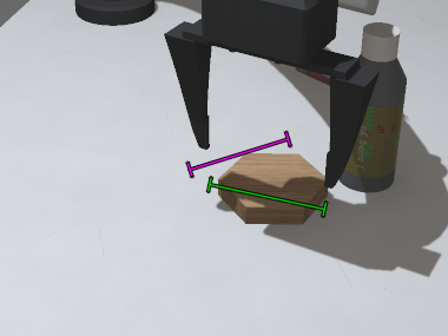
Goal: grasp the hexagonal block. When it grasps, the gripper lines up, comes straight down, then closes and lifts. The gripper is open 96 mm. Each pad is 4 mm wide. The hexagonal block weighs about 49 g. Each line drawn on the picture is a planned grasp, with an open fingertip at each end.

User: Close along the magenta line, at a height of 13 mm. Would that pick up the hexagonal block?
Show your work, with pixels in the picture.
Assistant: Open fingertips: (189, 169) and (288, 139)
Way in: clear.
Between the pads: nothing. They close 4 mm to the side of it.
Answer: No
